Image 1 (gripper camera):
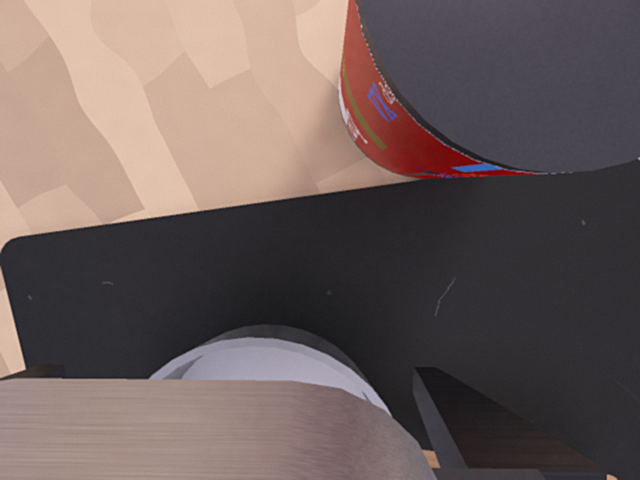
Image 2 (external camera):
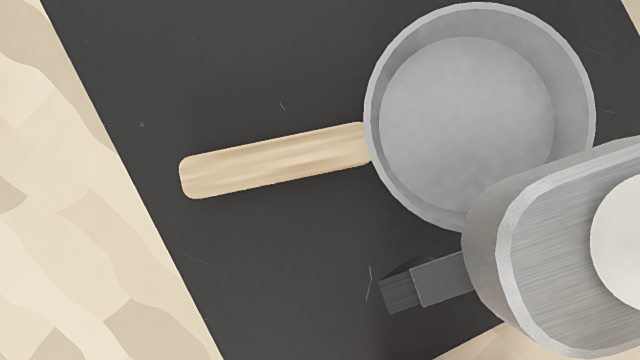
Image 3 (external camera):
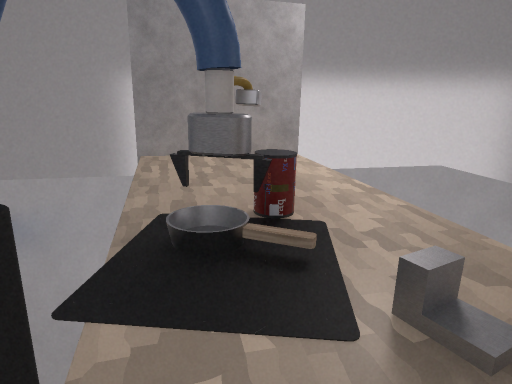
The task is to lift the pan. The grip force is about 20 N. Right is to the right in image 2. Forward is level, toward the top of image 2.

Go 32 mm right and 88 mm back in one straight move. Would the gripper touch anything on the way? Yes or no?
Yes
